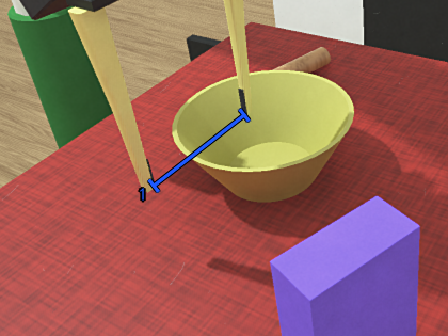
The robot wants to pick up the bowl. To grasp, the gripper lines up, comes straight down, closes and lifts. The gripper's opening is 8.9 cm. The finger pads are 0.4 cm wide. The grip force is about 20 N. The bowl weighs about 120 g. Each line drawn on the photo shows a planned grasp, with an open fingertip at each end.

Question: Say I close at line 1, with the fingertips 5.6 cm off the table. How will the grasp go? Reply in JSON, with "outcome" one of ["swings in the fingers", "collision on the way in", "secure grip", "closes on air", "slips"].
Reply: {"outcome": "closes on air"}
